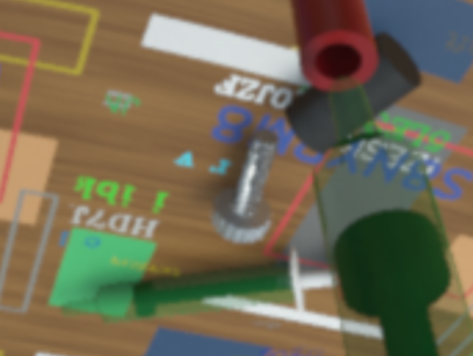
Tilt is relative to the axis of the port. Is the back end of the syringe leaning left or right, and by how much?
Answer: Right, 4°
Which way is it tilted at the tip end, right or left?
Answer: left
